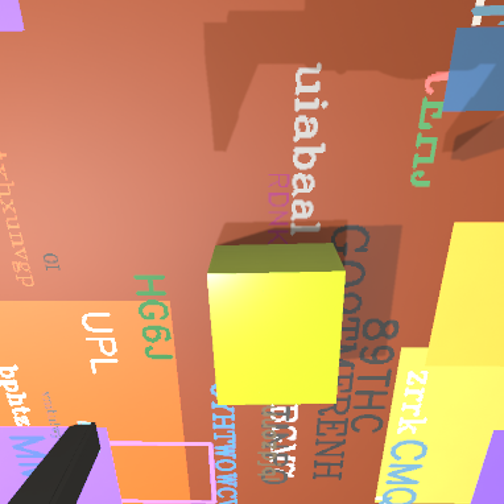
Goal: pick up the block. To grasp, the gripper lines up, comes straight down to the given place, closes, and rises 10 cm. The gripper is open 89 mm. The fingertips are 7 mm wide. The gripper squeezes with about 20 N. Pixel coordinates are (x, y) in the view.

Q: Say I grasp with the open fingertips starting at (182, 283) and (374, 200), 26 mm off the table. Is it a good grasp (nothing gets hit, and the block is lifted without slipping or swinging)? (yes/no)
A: no
